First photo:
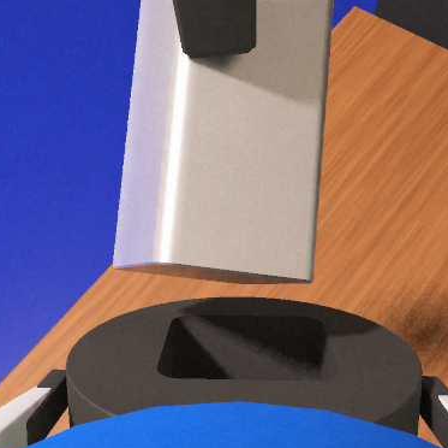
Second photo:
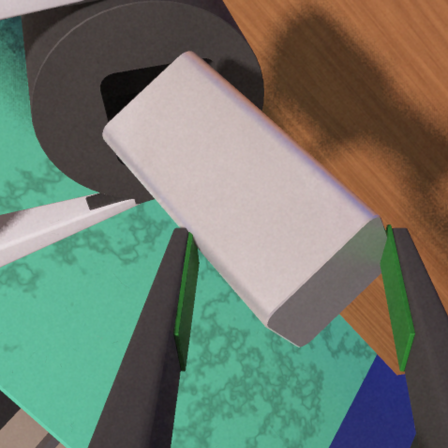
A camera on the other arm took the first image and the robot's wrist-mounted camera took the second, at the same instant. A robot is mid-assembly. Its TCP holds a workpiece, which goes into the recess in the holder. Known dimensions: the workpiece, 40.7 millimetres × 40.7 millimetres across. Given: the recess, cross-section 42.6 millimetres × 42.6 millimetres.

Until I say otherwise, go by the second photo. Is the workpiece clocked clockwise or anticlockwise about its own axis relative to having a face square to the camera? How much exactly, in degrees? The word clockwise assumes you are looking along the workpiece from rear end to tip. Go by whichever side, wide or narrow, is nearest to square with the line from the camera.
Clockwise, 2.2°

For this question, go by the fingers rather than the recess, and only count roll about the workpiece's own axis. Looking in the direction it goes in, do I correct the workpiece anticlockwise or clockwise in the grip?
clockwise

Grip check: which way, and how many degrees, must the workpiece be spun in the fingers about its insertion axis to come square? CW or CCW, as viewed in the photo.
CW 22.3°

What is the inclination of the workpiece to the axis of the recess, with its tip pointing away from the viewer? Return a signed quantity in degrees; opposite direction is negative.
-8.1

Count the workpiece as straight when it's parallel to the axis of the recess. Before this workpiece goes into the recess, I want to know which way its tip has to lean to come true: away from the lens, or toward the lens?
Away from the lens

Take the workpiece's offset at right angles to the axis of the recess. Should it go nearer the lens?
No

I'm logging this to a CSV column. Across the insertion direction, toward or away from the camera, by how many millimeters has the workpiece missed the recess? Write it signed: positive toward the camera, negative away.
10

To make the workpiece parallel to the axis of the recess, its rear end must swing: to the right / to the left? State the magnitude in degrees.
Left, 18.6°

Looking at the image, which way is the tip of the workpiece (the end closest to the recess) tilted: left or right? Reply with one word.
left

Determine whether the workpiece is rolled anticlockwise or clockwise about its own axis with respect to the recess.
Anticlockwise

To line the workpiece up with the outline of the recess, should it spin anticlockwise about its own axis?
No
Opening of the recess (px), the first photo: (246, 343)
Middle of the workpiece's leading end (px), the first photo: (207, 275)
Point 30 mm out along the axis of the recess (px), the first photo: (247, 229)
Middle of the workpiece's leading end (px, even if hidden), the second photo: (172, 121)
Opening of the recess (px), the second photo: (165, 115)
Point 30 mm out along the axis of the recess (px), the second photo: (183, 165)
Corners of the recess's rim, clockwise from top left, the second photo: (96, 75), (216, 55), (222, 147), (119, 169)
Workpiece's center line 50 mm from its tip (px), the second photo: (261, 211)
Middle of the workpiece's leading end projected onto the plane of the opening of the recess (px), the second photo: (161, 92)
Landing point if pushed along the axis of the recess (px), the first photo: (208, 343)

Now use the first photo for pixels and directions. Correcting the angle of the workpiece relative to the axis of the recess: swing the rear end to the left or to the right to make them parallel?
Left
